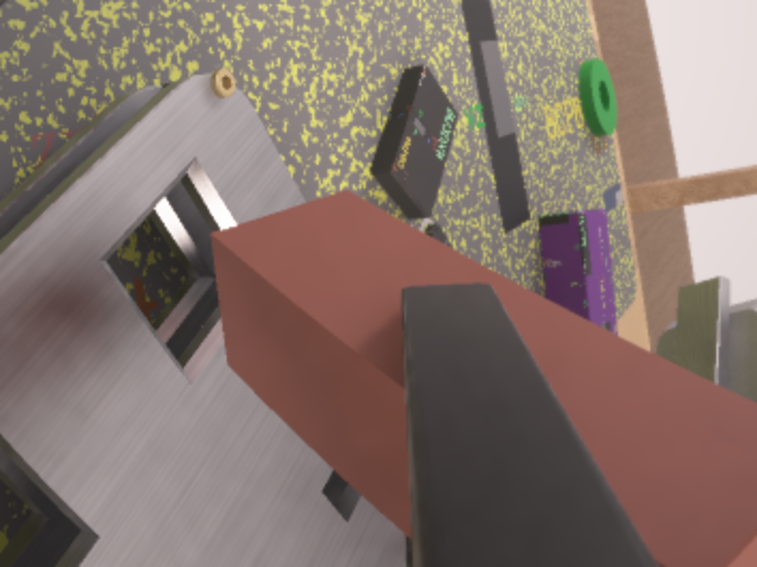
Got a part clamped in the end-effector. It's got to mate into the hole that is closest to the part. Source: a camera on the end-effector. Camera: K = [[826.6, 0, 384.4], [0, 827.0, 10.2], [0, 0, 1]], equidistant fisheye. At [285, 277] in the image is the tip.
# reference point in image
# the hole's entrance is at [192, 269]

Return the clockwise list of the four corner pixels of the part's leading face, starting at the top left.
[212, 233], [342, 191], [348, 312], [228, 360]
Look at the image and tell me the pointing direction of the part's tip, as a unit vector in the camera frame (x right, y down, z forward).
[-0.61, -0.17, 0.77]
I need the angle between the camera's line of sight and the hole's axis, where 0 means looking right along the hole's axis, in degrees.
44
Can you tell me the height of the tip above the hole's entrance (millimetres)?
22.5
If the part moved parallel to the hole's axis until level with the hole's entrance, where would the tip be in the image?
[185, 279]
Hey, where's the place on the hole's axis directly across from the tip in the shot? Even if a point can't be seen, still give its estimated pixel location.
[291, 266]
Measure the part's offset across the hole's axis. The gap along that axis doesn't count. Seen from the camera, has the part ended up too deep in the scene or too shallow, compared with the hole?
Too shallow
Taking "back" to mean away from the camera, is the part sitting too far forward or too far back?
too far forward
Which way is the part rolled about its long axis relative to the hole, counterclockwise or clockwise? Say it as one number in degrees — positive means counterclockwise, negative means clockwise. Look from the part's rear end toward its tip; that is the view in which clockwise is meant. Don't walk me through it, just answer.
-19
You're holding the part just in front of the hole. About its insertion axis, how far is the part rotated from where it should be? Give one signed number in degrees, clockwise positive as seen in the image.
+19°
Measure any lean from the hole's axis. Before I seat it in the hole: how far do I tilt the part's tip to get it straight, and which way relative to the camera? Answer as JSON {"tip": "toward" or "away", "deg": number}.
{"tip": "toward", "deg": 16}
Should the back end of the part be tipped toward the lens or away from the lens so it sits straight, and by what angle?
Away from the lens, 16°
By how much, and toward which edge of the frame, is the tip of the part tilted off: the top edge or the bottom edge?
26° toward the top edge
